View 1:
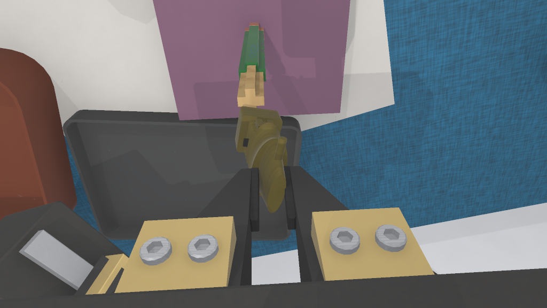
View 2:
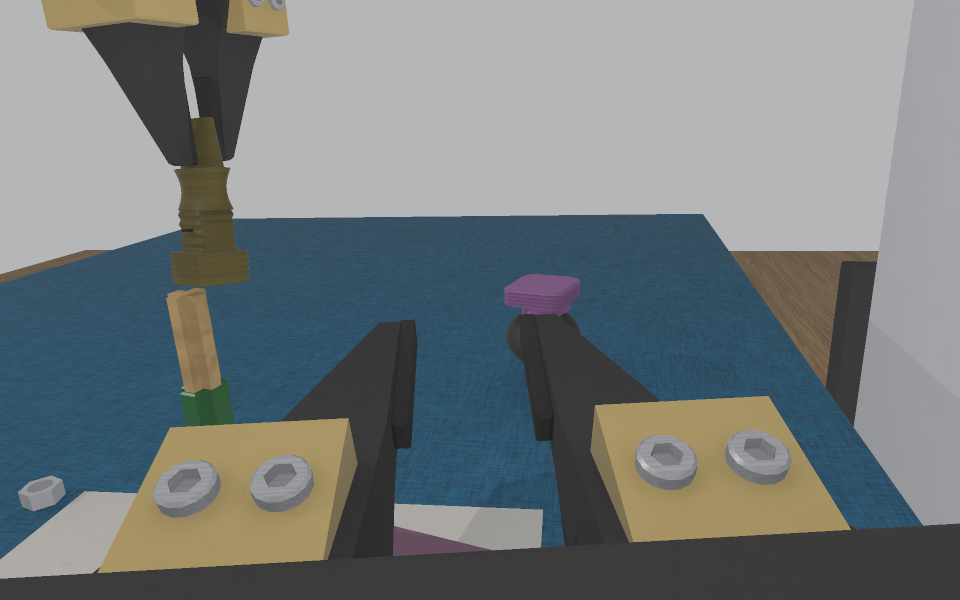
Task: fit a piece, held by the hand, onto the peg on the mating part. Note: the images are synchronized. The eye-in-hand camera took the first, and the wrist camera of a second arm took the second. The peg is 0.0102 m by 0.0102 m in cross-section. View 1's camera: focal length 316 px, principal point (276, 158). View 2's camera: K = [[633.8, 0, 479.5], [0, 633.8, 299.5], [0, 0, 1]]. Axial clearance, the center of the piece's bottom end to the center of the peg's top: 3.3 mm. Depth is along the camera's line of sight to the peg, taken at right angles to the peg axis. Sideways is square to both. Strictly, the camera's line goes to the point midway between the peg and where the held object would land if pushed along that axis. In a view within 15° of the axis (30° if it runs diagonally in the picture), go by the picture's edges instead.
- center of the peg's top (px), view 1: (250, 101)
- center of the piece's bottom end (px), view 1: (256, 125)
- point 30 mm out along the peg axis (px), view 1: (248, 141)
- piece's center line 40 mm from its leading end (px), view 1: (274, 186)
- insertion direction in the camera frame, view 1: [-0.04, -0.56, 0.83]
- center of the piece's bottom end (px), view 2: (211, 282)
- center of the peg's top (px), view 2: (186, 293)
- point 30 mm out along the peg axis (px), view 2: (165, 185)
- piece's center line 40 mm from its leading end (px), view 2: (198, 133)
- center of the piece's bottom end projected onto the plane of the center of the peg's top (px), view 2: (213, 293)
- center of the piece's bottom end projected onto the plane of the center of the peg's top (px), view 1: (256, 122)
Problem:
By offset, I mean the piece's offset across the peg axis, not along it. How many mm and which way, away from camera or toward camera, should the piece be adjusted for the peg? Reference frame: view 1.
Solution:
9 mm toward the camera.
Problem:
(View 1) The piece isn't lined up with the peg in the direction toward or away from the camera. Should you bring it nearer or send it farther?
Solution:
Nearer
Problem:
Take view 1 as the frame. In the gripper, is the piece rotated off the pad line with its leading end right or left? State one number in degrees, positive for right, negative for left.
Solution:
-7.9
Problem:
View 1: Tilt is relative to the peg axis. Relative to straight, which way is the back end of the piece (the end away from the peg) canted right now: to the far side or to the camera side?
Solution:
Camera side
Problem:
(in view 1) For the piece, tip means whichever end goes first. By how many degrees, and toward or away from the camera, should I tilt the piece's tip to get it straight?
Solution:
2.7 degrees, toward the camera.
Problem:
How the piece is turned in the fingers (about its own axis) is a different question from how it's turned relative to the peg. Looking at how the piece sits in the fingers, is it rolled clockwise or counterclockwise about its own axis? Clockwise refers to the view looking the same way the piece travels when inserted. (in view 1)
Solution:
clockwise
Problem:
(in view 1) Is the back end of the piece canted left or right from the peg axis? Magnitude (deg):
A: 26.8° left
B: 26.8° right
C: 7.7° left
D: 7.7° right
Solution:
D
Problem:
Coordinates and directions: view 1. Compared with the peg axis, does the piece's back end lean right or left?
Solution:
right
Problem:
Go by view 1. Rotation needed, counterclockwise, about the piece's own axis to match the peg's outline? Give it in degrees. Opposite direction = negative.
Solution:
14.3
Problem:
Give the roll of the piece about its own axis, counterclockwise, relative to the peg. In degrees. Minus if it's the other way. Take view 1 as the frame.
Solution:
-14.3
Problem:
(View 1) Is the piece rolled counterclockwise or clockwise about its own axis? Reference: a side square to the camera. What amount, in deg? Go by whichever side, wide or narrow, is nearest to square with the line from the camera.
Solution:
clockwise, 25.3°
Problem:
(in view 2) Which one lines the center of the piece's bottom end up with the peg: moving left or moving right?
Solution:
left
